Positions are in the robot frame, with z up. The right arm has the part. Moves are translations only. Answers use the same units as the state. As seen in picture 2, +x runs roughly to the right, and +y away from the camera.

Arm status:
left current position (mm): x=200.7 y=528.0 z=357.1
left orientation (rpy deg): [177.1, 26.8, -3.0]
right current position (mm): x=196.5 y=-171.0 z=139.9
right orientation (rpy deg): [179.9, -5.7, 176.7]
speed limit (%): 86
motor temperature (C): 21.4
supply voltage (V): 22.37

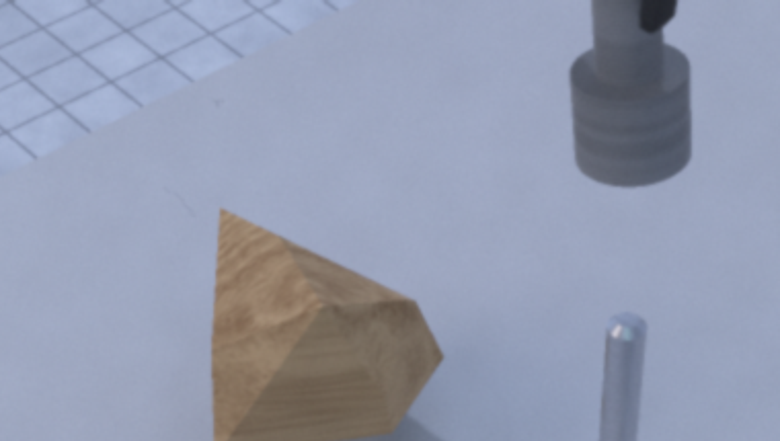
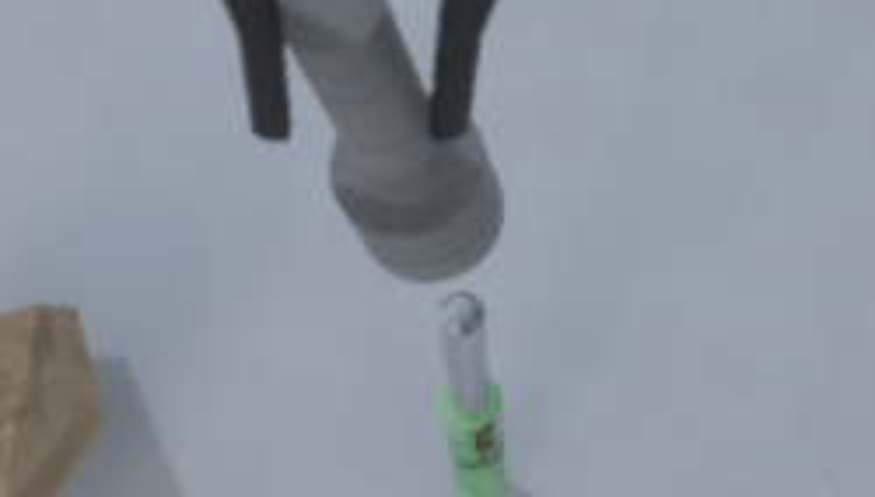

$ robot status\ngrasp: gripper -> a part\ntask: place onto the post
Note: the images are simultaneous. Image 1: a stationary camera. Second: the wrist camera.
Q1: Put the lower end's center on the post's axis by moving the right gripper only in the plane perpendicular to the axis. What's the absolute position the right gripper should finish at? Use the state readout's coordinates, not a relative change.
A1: x=198.2 y=-171.7 z=139.9
